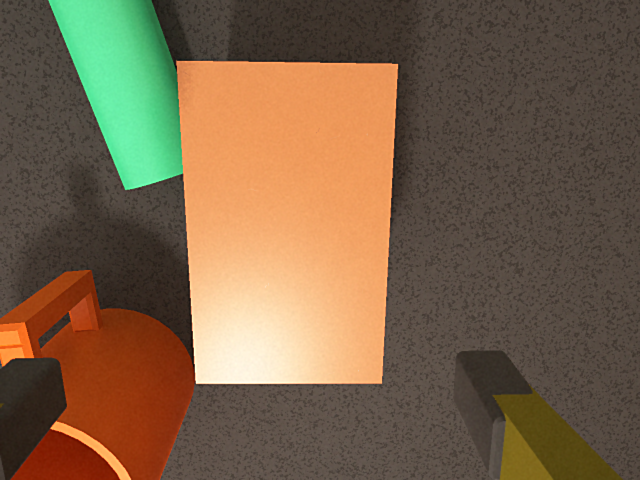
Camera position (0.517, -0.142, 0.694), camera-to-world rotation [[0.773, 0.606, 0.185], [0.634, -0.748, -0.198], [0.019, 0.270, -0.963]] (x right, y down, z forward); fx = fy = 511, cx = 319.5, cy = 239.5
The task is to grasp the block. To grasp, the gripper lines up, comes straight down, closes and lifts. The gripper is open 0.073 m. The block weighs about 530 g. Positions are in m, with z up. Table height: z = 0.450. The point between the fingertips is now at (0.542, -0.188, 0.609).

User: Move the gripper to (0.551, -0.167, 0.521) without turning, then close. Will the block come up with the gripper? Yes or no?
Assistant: No
